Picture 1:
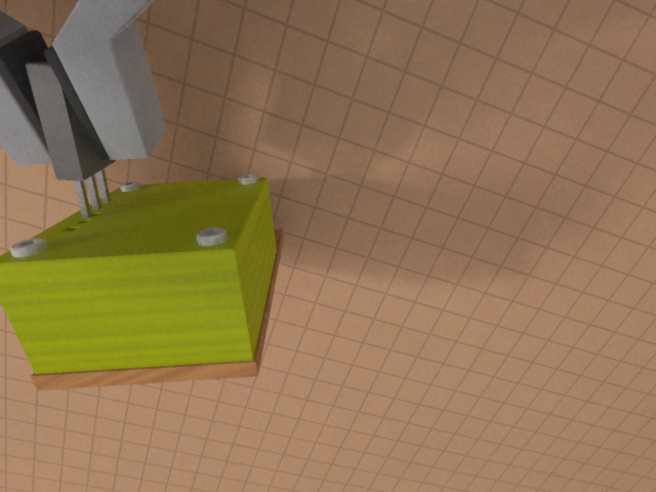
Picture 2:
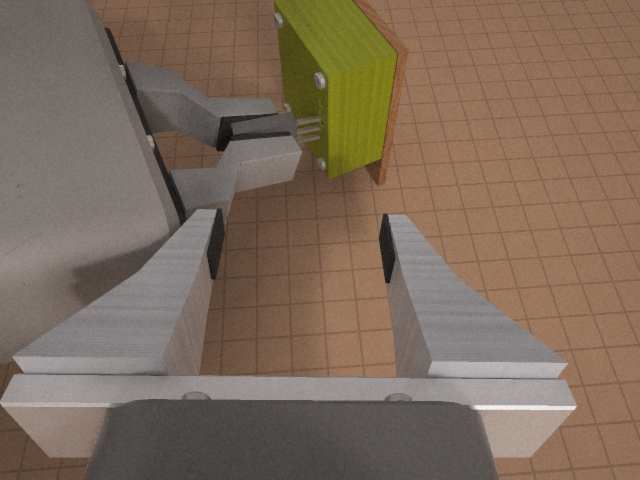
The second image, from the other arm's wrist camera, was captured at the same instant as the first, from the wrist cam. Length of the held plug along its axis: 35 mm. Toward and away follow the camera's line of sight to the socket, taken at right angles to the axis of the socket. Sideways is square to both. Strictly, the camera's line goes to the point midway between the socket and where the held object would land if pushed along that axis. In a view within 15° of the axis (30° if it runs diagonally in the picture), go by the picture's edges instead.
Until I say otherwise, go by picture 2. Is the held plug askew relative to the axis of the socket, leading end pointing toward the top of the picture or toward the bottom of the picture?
down

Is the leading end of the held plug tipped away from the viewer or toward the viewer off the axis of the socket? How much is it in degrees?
2° toward

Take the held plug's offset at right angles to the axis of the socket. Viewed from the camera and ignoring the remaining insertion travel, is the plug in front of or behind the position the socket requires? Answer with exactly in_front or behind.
behind

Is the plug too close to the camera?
No.

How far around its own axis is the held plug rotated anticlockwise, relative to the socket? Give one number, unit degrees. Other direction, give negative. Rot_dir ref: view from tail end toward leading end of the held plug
0
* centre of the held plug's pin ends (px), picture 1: (97,209)
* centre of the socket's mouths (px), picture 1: (83,221)
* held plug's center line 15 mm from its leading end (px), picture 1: (84,152)
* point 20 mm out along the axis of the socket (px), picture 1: (54,138)
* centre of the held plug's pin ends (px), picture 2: (319,127)
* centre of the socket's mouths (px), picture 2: (321,113)
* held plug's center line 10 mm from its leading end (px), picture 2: (296,132)
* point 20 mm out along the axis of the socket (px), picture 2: (274,130)
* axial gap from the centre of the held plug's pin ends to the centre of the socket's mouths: 1 mm
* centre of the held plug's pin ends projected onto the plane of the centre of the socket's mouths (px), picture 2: (321,126)
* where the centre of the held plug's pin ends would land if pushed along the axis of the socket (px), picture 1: (98,211)
